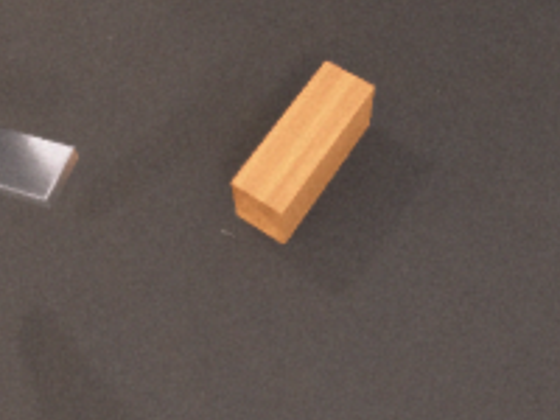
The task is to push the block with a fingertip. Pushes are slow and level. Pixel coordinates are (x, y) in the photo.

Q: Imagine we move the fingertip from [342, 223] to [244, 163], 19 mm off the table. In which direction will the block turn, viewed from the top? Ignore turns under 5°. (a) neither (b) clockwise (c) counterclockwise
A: b
